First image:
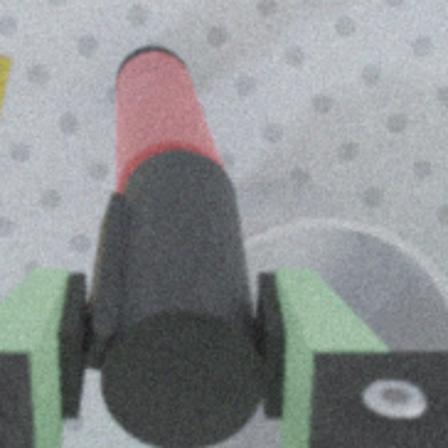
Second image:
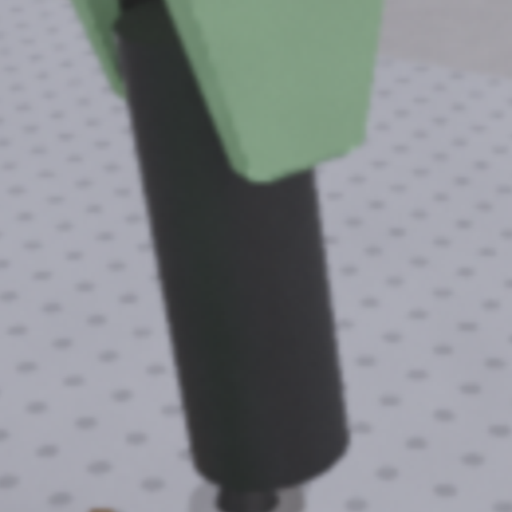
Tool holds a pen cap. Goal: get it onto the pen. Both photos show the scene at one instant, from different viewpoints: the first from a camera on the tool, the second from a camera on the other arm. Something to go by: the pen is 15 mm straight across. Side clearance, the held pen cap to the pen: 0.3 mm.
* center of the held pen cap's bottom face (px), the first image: x=179, y=202
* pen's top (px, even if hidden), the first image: x=177, y=219
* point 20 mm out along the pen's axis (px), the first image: x=185, y=263
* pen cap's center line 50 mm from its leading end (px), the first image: x=181, y=375
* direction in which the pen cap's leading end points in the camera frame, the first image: [0.00, -0.36, 0.93]
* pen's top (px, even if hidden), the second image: x=245, y=465
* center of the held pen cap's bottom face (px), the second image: x=271, y=449
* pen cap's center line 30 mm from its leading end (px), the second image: x=233, y=210
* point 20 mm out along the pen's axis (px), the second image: x=240, y=309
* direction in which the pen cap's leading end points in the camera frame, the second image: [0.11, 0.88, 0.46]
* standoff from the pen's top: 1.3 mm
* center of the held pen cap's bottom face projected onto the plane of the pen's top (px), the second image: x=271, y=458
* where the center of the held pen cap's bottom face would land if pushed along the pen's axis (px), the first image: x=178, y=200
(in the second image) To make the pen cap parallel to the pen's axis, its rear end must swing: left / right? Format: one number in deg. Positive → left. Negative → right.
-6
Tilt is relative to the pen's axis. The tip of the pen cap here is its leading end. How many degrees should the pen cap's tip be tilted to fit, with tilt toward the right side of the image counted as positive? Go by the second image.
-6°
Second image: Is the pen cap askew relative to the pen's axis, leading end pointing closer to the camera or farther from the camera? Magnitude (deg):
0 degrees
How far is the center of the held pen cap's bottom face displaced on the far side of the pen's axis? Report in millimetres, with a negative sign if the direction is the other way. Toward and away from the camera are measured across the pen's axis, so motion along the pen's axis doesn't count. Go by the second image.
1.3
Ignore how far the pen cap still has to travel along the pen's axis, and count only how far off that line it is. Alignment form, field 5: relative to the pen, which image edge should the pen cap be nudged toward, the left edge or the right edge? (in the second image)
Left edge
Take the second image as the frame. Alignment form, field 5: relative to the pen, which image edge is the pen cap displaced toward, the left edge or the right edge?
Right edge
